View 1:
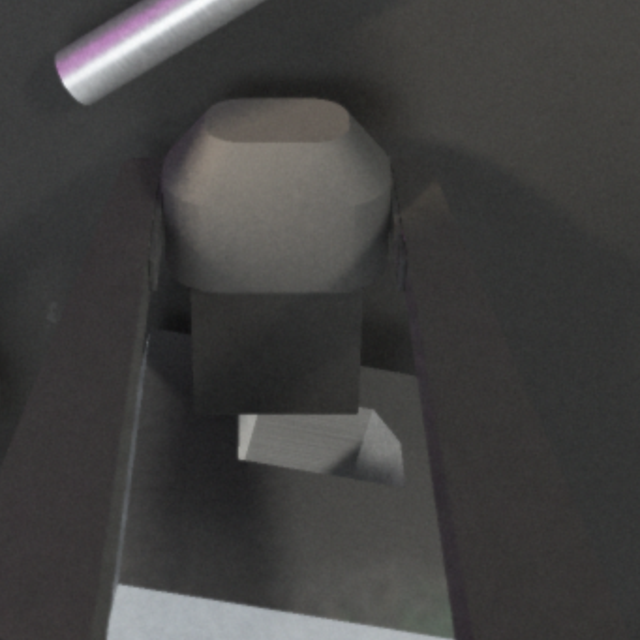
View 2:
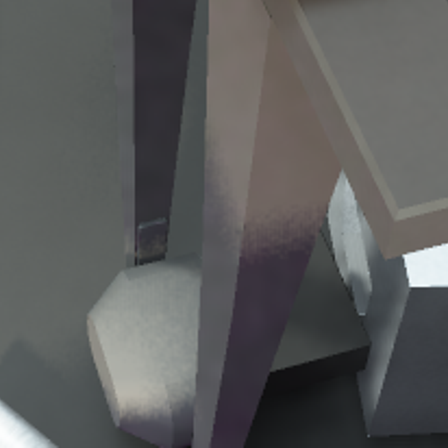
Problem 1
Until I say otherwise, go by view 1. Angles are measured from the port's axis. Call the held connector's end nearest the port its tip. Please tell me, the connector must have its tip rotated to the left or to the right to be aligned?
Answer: To the left.
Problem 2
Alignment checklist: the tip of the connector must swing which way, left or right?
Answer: left
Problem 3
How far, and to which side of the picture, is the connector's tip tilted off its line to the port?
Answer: 13° to the right
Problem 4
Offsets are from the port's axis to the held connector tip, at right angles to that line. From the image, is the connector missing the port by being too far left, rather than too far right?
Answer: Yes
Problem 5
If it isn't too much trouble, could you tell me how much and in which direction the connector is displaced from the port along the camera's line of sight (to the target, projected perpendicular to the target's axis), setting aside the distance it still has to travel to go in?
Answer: 3.9 mm away from the camera
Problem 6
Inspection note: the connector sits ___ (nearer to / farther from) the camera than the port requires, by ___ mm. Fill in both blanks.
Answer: Farther from, 3.9 mm
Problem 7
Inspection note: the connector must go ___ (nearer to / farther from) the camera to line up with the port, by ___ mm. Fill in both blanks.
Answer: Nearer to, 3.9 mm
